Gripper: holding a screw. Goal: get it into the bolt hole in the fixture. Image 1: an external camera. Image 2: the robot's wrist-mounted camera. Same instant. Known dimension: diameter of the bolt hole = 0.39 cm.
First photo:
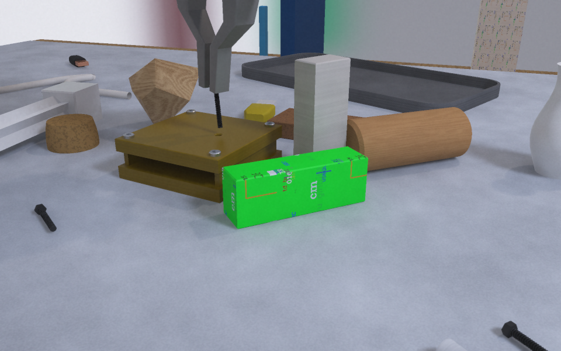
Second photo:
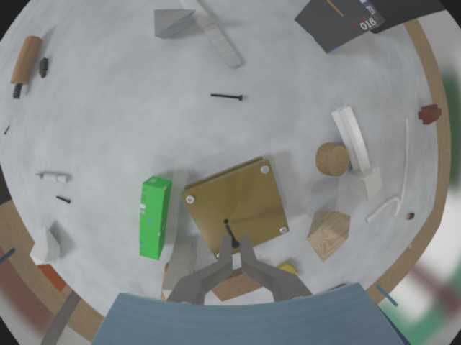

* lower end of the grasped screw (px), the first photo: (220, 127)
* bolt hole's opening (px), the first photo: (218, 134)
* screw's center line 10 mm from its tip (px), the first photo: (218, 110)
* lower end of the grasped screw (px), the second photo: (227, 225)
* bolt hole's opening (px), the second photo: (226, 221)
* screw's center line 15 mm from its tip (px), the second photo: (231, 236)
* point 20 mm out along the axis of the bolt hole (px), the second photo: (229, 235)
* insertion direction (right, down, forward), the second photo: [-0.13, -0.24, 0.96]
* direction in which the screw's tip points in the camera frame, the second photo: [-0.26, -0.24, 0.94]
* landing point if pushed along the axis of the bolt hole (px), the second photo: (226, 223)
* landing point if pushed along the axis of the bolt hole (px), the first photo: (220, 134)

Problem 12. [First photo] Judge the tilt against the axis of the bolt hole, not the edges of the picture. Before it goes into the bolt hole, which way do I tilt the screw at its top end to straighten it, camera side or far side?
Camera side

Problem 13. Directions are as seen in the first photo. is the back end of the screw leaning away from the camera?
yes

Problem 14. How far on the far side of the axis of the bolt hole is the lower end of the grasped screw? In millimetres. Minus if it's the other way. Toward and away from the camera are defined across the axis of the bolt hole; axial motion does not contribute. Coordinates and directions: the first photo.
0.9

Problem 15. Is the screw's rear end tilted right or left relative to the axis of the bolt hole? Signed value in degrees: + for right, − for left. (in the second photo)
7.4

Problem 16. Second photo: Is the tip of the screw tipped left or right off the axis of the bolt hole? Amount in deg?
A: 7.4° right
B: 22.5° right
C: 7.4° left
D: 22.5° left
C

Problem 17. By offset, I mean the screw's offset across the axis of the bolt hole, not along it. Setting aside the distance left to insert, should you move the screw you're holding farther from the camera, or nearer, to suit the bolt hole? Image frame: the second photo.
Nearer

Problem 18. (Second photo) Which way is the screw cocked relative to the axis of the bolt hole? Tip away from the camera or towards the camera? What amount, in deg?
1.4° towards
